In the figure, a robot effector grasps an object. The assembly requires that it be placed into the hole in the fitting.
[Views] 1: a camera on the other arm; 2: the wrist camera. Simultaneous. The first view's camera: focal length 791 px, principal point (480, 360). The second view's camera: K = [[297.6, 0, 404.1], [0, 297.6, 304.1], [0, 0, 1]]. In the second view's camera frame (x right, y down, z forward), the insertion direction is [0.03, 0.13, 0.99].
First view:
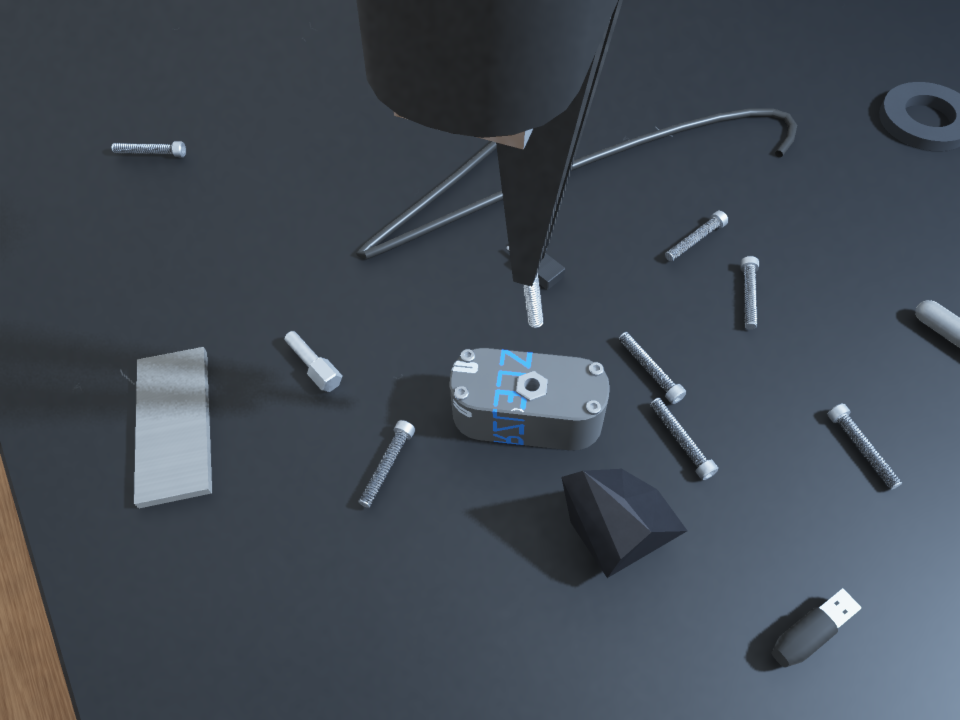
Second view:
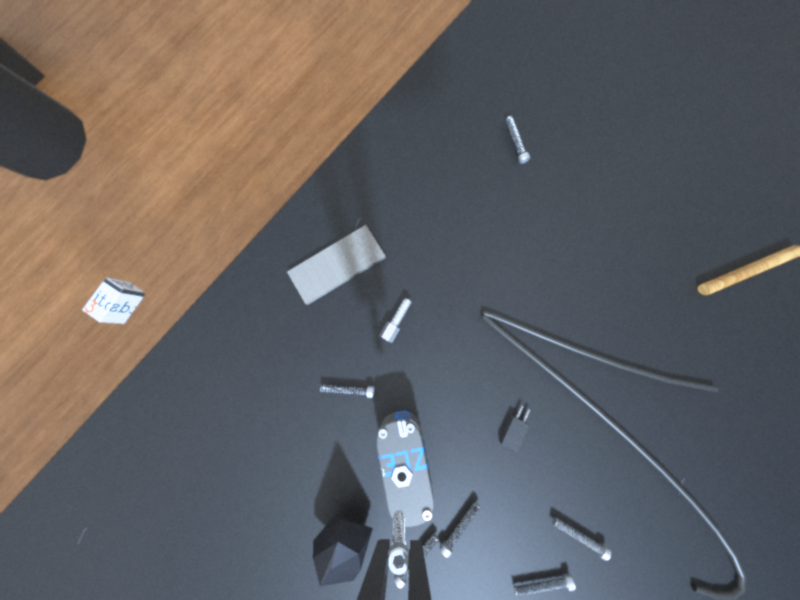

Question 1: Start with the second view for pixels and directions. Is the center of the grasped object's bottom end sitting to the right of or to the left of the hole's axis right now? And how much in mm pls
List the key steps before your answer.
Tip at (398, 515), hole at (401, 476)
Gap along the axis ≈ 39.7 mm
Pushed straight in, it lands at (401, 477)
Its miss has a component of 0.0 px right
Scale that way ≈ 1.7 px/mm
Offset = 0.0 / 1.7 = 0.0 mm
Answer: 0.0 mm

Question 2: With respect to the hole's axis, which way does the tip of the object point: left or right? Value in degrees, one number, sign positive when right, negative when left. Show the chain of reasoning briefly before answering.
Tip at (398, 515)
30 mm back along its center line: (398, 551)
If it were straight, that would be at (395, 564)
The difference has a component of 2.7 px right
At about 2.8 px/mm, that's 2.7 / 2.8 = 1.0 mm
Its rear end leans asin(1.0 / 30) = 2° that way, so its tip points left
Answer: -2

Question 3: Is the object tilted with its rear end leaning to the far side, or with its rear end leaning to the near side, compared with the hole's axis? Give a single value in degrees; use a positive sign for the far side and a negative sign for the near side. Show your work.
If it were straight, the object would be seen about 28° from end-on
It's seen about 20° from end-on
Its rear end leans 28 - 20 = 8° to the near side, so its tip points to the far side
Answer: -8

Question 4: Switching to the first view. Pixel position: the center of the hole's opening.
(531, 384)

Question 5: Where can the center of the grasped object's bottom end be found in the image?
(535, 322)

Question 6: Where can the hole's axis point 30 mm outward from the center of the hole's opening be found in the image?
(534, 339)

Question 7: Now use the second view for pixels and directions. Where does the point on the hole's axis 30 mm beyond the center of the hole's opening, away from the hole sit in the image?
(399, 504)

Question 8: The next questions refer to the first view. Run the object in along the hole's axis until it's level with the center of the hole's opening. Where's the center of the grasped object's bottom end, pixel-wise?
(532, 384)
